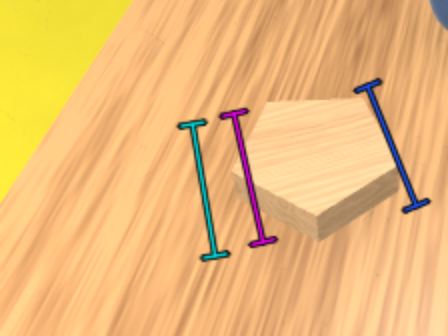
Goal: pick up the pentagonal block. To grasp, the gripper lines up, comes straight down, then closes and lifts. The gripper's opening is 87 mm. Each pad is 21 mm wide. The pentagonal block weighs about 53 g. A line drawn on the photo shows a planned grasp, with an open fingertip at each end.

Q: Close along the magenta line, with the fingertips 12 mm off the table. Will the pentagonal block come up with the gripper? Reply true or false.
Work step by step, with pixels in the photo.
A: Open fingertips: (234, 113) and (263, 242)
Way in: clear.
The fingers overlap it by 8 mm from their tips.
They meet a corner or a slope.
That's too steep for friction to hold.
Answer: false
